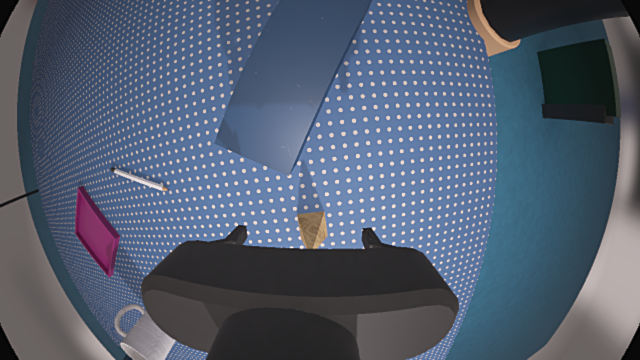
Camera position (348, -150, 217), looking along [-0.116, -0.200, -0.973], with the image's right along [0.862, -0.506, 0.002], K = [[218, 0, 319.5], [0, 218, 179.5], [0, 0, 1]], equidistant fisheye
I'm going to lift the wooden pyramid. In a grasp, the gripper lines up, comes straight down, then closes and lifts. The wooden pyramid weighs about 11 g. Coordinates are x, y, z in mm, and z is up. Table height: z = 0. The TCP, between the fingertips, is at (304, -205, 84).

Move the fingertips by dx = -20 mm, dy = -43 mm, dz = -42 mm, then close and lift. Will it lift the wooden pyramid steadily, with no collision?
No
